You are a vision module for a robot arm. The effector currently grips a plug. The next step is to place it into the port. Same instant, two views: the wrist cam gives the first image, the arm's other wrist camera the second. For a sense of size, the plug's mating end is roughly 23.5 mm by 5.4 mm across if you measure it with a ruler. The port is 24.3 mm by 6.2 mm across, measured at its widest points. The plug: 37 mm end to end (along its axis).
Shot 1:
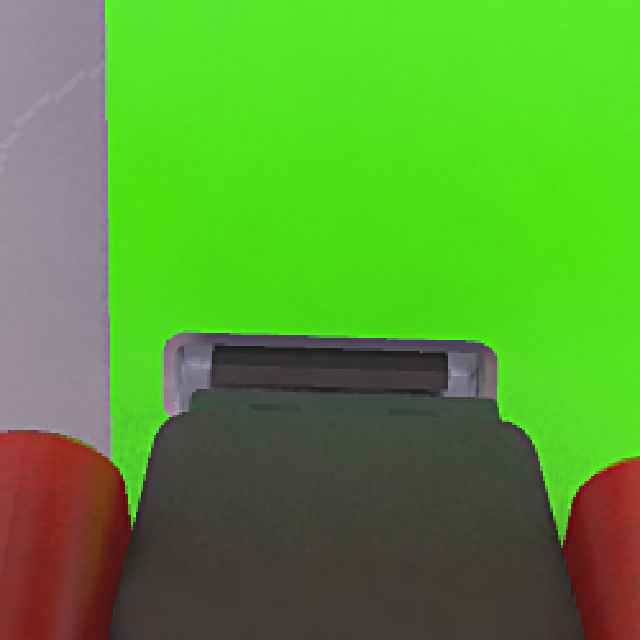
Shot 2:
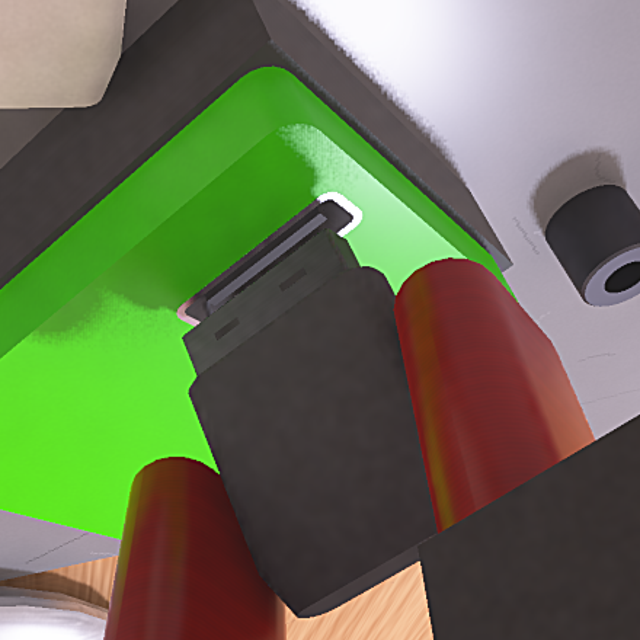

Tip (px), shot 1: (343, 425)
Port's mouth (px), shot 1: (329, 382)
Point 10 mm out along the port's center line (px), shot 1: (327, 457)
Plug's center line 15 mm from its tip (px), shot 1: (344, 521)
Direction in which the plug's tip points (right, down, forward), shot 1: [0.02, -0.12, 0.99]
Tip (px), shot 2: (262, 289)
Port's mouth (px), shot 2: (267, 265)
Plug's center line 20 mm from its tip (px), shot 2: (326, 428)
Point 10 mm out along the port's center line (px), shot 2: (291, 326)
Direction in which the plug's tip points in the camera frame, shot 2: [-0.37, -0.82, 0.45]
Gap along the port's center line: 3.7 mm
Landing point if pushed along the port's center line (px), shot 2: (253, 267)
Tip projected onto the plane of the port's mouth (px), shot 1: (343, 398)

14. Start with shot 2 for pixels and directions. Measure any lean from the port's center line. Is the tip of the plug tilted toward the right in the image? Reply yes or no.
no

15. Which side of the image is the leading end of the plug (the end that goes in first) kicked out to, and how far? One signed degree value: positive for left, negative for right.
3.2°

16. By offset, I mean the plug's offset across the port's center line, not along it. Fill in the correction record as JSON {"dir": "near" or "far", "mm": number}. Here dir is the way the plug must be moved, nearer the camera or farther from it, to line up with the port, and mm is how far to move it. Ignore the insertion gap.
{"dir": "far", "mm": 0.8}

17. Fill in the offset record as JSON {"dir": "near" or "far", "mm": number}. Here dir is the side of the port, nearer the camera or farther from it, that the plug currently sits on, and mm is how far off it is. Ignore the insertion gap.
{"dir": "near", "mm": 0.8}

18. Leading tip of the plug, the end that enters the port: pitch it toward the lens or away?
Away

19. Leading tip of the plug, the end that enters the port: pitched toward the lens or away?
Toward the lens

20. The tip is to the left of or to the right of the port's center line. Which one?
Left

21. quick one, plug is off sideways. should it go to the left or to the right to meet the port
to the right

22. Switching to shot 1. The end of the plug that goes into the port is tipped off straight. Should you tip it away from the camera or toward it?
toward

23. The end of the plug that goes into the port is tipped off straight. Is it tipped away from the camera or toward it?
away
